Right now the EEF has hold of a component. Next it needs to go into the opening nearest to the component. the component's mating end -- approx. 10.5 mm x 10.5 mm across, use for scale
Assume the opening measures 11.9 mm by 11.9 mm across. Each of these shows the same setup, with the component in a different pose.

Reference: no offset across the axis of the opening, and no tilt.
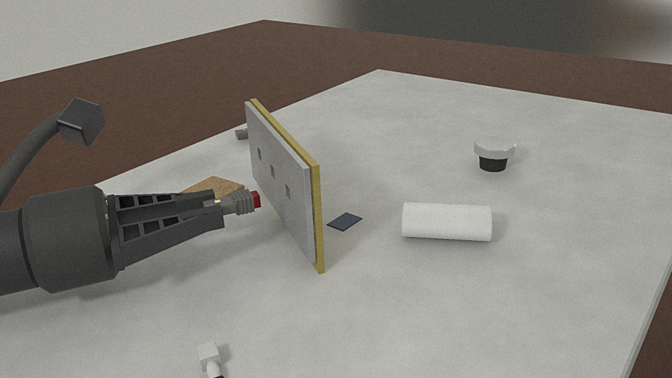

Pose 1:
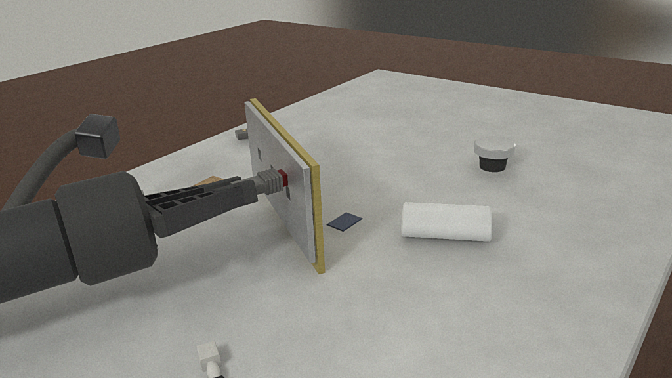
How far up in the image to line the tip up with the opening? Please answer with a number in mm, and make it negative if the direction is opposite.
-13
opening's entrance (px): [287, 192]

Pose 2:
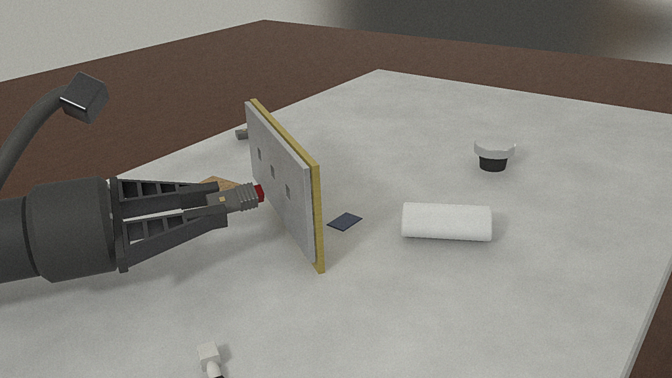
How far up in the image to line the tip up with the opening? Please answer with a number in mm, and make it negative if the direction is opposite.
-4
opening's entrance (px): [287, 192]

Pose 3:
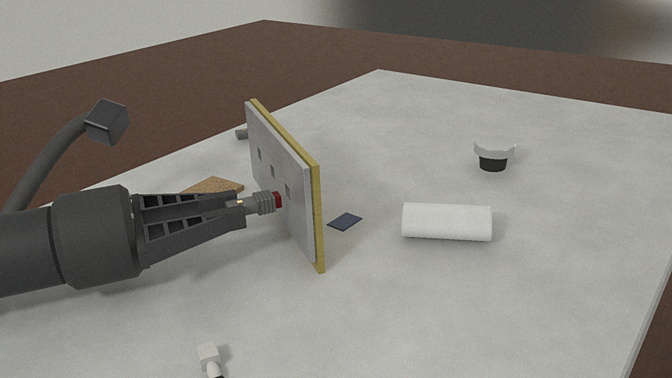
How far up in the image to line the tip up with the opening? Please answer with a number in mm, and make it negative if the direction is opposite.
4
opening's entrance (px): [287, 192]
